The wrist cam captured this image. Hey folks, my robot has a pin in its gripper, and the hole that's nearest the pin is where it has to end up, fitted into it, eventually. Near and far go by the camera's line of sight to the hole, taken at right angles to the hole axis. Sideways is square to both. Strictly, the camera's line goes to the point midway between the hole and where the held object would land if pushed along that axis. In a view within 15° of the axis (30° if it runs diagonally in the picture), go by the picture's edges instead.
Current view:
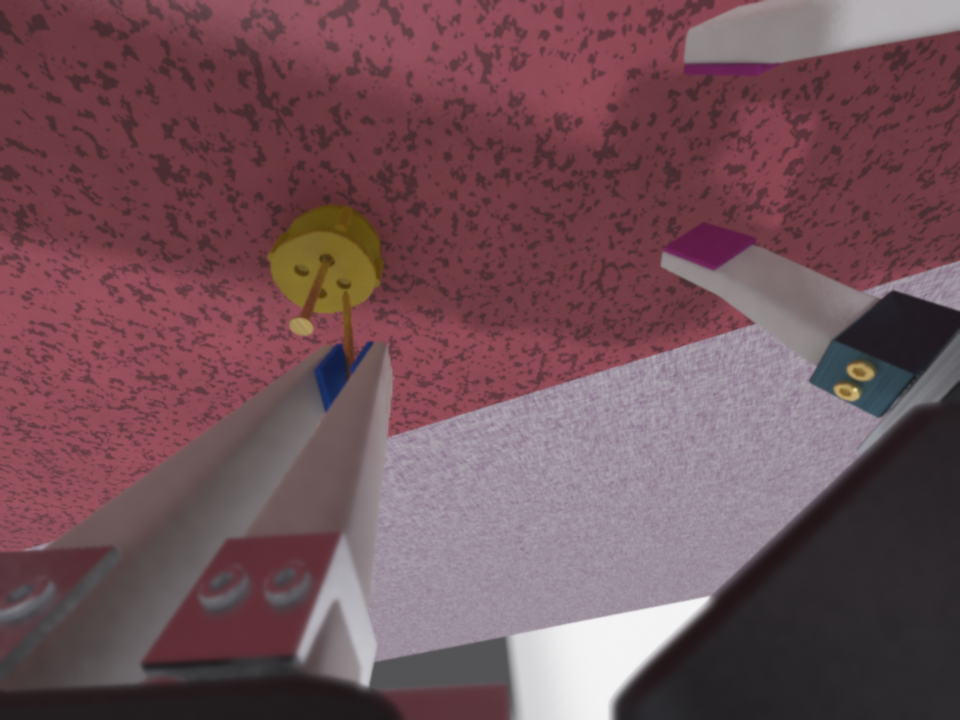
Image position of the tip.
(345, 290)

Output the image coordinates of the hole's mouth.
(343, 283)

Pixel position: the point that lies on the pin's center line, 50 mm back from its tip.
(349, 362)

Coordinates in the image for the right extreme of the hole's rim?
(350, 286)

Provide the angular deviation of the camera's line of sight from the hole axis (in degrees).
34.7°

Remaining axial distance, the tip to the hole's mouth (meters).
0.003 m

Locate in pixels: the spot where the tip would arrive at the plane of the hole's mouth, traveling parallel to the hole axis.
(346, 287)

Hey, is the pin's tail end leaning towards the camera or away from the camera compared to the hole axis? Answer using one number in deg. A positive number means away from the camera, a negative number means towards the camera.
-5.2

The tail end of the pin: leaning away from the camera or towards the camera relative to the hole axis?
Towards

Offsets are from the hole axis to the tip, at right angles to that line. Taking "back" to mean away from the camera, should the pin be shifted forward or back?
forward

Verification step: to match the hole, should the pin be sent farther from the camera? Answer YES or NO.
NO

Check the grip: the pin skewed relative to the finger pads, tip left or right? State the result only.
Left

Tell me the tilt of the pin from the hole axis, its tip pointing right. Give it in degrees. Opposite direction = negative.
-9.4
